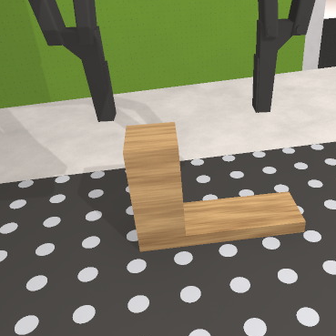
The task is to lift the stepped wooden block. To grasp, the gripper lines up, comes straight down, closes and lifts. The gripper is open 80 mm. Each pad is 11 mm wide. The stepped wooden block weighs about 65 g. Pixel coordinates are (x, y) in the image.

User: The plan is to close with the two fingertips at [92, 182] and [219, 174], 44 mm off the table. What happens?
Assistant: It's held firmly, and lifts cleanly.
